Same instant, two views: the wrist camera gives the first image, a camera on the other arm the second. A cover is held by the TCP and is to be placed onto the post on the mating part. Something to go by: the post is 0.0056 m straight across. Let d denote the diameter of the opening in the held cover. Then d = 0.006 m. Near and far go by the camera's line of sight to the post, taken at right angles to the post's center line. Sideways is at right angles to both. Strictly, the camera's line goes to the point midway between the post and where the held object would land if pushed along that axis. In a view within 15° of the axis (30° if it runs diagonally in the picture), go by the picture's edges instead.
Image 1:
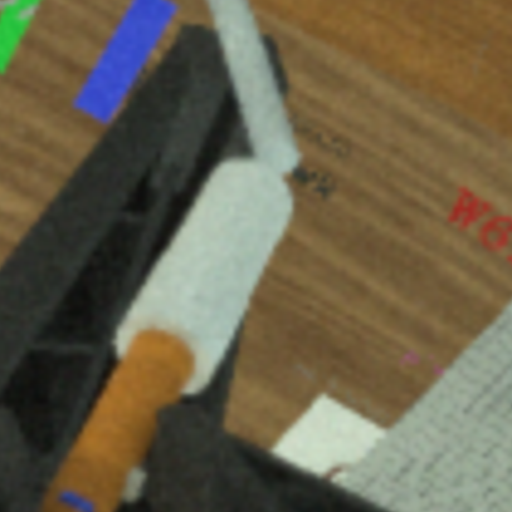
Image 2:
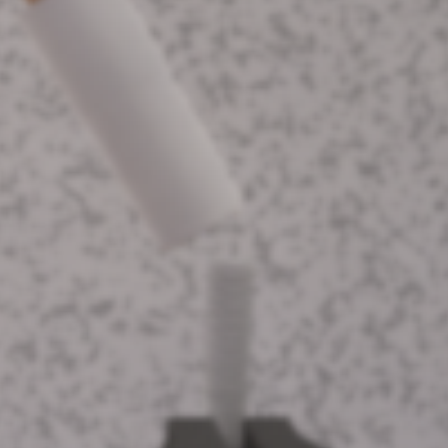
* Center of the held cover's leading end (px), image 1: [251, 194]
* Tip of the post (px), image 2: [230, 259]
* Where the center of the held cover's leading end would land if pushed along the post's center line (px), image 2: [200, 262]
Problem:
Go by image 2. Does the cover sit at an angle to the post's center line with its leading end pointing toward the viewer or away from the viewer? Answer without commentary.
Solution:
Away
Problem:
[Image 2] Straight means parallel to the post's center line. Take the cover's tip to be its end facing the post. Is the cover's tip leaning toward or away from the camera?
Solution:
It's leaning away from the camera.
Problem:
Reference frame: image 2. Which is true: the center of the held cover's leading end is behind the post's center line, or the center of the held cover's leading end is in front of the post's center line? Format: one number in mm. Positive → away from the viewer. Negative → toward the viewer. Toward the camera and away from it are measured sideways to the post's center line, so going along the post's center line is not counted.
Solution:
-3.1
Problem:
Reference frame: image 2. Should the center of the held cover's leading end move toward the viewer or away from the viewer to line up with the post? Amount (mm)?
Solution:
3.1 mm away
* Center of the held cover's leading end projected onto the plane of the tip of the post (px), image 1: [244, 170]
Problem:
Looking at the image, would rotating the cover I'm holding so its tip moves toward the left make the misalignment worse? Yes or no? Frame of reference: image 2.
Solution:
No
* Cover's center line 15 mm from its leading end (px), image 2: [134, 111]
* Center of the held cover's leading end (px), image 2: [200, 224]
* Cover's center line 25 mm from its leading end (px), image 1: [182, 320]
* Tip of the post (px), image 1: [278, 160]
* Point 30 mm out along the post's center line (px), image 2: [235, 1]
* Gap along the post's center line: 4.3 mm
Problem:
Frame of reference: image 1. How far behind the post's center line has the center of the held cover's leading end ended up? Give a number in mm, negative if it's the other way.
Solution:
0.0
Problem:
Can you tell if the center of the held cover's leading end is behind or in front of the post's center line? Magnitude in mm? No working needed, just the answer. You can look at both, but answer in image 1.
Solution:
0.0 mm
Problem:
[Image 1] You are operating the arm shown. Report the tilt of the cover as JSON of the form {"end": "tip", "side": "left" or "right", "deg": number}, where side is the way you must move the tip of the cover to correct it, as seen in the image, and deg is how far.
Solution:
{"end": "tip", "side": "left", "deg": 28}
